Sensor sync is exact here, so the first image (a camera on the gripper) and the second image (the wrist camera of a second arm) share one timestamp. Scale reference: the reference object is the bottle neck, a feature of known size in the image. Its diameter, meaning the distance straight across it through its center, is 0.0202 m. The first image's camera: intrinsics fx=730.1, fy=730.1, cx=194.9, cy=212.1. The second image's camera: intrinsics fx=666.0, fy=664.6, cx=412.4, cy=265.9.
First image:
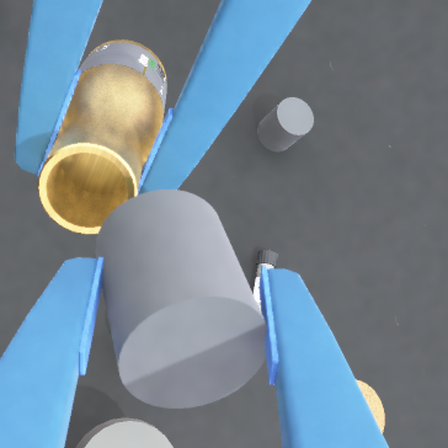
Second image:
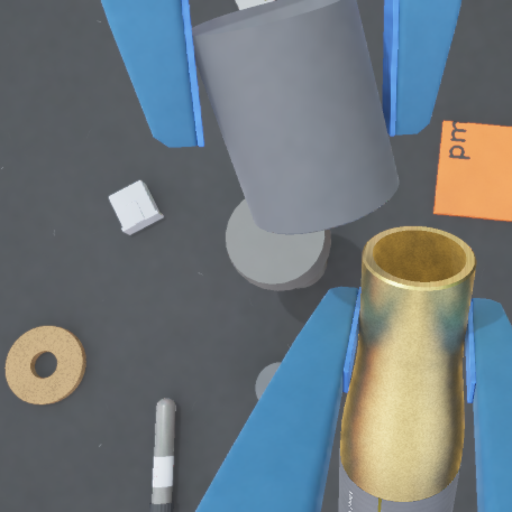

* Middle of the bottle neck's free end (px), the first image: (87, 191)
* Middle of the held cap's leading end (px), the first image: (159, 242)
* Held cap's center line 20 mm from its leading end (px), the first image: (181, 311)
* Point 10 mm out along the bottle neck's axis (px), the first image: (79, 212)
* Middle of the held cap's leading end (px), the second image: (326, 198)
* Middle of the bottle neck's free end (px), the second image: (419, 254)
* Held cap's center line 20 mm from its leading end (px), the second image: (291, 81)
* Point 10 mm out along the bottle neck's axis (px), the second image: (424, 204)
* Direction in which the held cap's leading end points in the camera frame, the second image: [0.21, 0.85, 0.49]
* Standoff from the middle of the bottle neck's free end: 9.4 mm
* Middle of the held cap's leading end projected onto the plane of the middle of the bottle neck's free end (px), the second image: (326, 245)
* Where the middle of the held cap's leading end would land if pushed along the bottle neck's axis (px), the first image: (161, 221)
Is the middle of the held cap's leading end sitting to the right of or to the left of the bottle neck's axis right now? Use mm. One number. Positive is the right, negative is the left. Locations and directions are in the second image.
-16.4
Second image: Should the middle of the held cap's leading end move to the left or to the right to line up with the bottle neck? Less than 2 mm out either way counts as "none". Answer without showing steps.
Right
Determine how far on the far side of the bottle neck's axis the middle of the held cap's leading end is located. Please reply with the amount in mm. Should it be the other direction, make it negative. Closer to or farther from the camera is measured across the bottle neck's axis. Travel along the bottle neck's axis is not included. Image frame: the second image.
+1.4
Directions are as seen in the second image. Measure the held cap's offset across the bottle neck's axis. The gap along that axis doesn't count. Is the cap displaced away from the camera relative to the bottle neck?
Yes
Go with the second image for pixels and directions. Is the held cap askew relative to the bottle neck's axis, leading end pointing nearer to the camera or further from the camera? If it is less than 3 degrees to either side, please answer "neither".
Nearer
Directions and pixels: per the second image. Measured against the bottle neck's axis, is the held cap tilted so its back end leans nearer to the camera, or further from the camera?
Further
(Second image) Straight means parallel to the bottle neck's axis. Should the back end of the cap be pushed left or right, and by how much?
Right, 16°
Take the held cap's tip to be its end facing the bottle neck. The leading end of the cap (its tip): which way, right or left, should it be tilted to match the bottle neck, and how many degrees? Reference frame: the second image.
Left, 16°
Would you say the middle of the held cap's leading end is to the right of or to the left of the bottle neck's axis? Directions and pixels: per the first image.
Right
